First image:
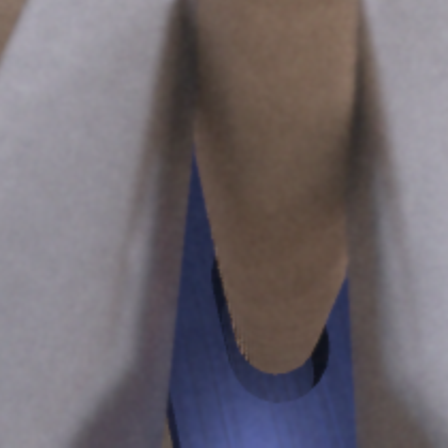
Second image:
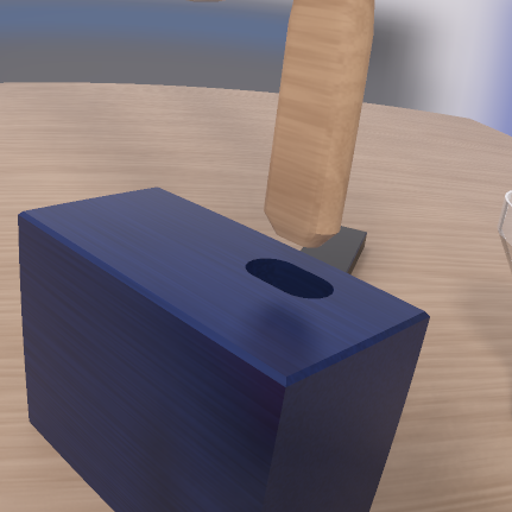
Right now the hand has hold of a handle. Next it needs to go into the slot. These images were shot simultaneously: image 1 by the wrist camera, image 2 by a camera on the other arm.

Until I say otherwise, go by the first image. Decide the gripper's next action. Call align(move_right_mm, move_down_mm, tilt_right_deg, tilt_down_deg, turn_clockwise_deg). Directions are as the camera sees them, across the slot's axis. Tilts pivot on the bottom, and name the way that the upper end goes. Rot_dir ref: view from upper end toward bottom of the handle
align(0.4, 0.3, 0, 0, 0)

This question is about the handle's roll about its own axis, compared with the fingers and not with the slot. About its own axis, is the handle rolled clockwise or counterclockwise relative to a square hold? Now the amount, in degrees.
Counterclockwise, 17°
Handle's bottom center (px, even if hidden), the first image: [265, 294]
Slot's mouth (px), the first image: [269, 309]
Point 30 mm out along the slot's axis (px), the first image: [272, 257]
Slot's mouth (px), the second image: [288, 277]
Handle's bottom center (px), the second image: [297, 238]
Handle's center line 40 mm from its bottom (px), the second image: [329, 32]
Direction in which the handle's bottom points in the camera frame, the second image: [-0.10, 0.86, 0.50]
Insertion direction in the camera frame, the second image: [-0.10, 0.86, 0.50]
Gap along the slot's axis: 8.5 mm
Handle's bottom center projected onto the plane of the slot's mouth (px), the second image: [291, 277]
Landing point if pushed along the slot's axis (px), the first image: [265, 306]
